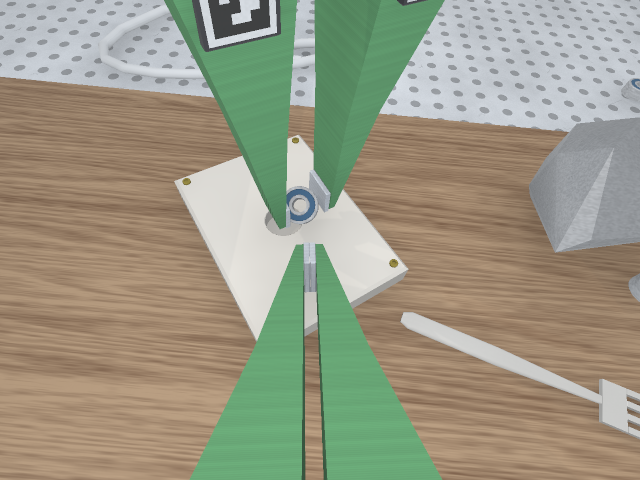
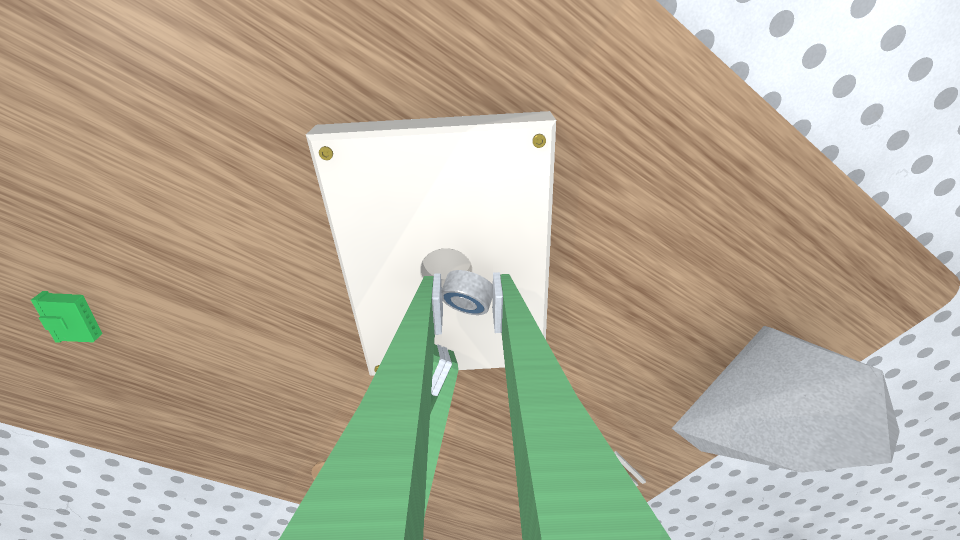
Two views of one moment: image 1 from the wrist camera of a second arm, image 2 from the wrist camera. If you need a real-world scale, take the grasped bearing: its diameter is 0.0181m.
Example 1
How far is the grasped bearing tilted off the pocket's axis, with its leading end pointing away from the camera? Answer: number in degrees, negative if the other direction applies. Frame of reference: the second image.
-29
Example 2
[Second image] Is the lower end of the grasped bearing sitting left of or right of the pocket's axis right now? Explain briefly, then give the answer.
Leading end at (470, 283), pocket at (446, 271)
Gap along the axis ≈ 7.1 mm
Pushed straight in, it lands at (470, 272)
Its miss has a component of 24.1 px right
Scale that way ≈ 2.68 px/mm
Offset = 24.1 / 2.68 = 9.0 mm
So: right
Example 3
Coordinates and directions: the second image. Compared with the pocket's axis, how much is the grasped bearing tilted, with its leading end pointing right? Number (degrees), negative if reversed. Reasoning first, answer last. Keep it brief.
Leading end at (470, 283)
10 mm back along its center line: (462, 307)
If it were straight, that would be at (471, 300)
The difference has a component of 9.0 px left
At about 2.89 px/mm, that's 9.0 / 2.89 = 3.1 mm
Its tail end leans asin(3.1 / 10) = 18° that way, so its leading end points right
So: 18
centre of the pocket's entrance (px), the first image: (283, 219)
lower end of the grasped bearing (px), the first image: (300, 206)
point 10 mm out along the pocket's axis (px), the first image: (283, 207)
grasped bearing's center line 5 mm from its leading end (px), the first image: (299, 205)
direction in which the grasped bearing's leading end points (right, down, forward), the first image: [0.03, -0.03, 1.00]
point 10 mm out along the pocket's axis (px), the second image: (445, 286)
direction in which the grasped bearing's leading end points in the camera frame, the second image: [0.30, -0.84, 0.46]
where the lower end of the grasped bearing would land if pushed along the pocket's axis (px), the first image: (300, 214)
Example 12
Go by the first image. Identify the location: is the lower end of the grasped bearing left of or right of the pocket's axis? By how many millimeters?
right, 8.5 mm
